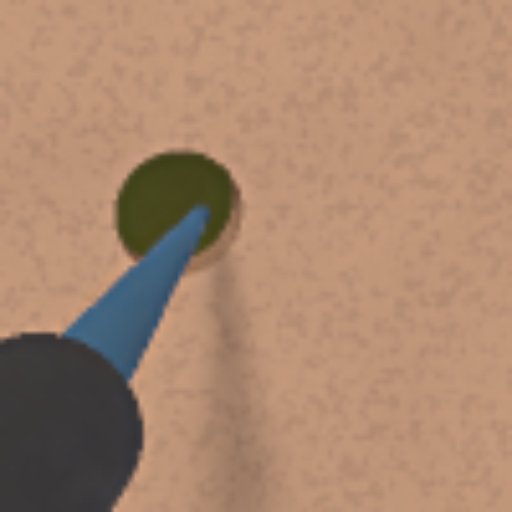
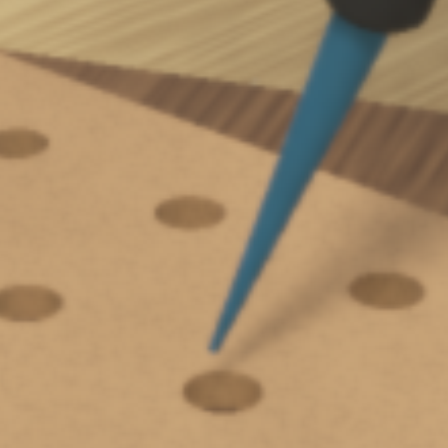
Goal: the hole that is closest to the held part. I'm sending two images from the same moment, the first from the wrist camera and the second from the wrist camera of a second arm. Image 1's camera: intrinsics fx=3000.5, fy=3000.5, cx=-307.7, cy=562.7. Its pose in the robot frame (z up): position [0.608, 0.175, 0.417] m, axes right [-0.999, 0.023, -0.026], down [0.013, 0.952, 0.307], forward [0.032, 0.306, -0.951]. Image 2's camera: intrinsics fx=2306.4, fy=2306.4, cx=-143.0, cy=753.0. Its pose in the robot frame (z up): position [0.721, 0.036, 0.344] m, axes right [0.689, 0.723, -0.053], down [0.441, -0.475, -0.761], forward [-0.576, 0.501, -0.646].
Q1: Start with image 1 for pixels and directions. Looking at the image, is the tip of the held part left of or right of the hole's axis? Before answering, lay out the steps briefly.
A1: Tip at (201, 214), hole at (178, 213)
Gap along the axis ≈ 5.7 mm
Pushed straight in, it lands at (190, 199)
Its miss has a component of 11.2 px right
Scale that way ≈ 13.94 px/mm
Offset = 11.2 / 13.94 = 0.8 mm
Answer: Right

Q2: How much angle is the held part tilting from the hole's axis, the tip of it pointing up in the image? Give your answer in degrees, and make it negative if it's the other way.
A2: +5

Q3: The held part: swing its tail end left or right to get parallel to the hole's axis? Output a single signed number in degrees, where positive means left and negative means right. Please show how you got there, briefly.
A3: Tip at (201, 214)
50 mm back along its center line: (27, 451)
If it were straight, that would be at (325, 395)
The difference has a component of 287.4 px left
At about 18.25 px/mm, that's 287.4 / 18.25 = 15.7 mm
Its tail end leans asin(15.7 / 50) = 18° that way, so its tip points right
Answer: -18

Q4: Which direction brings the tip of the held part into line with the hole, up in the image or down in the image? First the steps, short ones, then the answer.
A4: Tip at (201, 214), hole at (178, 213)
Gap along the axis ≈ 5.7 mm
Pushed straight in, it lands at (190, 199)
Its miss has a component of 14.1 px up in the image
Scale that way ≈ 13.74 px/mm
Offset = 14.1 / 13.74 = 1.0 mm
Answer: Down
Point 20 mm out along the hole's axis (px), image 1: (217, 273)
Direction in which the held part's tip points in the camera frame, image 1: [0.34, -0.36, 0.87]
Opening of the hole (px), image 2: (222, 391)
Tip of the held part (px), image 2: (213, 349)
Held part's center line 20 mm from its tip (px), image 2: (277, 208)
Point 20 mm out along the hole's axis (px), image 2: (231, 233)
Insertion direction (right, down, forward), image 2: [0.05, 0.76, 0.65]
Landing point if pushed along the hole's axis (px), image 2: (211, 392)

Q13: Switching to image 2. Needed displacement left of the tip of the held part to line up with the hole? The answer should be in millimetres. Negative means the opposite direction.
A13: -1.3

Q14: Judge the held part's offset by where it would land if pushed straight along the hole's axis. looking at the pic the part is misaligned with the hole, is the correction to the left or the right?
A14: to the right
